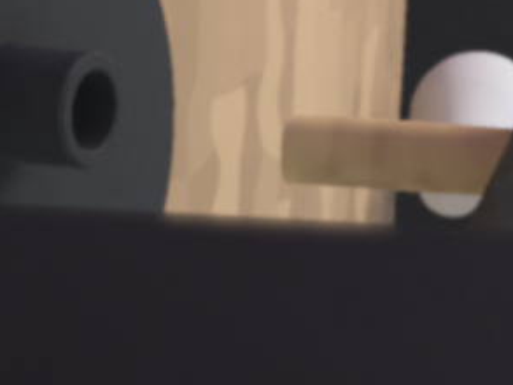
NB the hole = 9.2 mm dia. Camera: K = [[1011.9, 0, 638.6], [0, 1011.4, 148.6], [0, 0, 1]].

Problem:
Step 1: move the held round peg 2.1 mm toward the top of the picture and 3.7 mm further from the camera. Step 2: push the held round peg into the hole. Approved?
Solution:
No. Swing the held round peg's rear end 5 degrees nearer to the camera, pivoting on its leading end. Then make that move, and slide it straight in.

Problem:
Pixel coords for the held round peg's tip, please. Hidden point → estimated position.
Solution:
(290, 148)

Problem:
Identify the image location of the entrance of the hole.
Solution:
(95, 110)

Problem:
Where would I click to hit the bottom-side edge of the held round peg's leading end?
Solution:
(287, 183)

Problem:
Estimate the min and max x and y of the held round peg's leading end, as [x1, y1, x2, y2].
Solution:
[280, 112, 299, 183]

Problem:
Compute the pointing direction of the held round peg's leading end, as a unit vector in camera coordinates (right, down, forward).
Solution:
[-0.99, -0.07, -0.08]

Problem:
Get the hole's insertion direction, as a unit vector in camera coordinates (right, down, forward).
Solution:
[-1.00, -0.09, 0.00]

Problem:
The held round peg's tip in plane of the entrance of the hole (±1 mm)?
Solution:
No

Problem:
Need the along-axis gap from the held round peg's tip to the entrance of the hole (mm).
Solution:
23.5 mm

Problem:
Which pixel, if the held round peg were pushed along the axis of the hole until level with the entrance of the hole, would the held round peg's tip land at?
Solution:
(75, 128)
